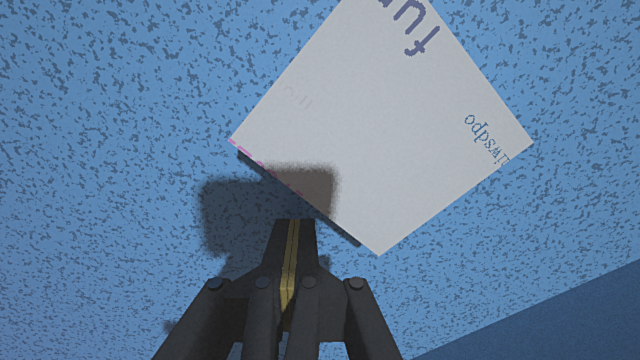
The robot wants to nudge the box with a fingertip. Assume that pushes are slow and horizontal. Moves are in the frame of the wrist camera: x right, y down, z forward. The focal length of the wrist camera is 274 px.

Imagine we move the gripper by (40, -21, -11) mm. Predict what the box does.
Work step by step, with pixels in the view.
The push goes from (296, 238) to (388, 194).
In the view, it goes mostly right.
The center of mass is at (375, 130).
The push's line passes below the center of mass.
Pushing right, below the center of mass, turns it counterclockwise.
Answer: It slides, and turns counterclockwise by about 35° (seen from above).
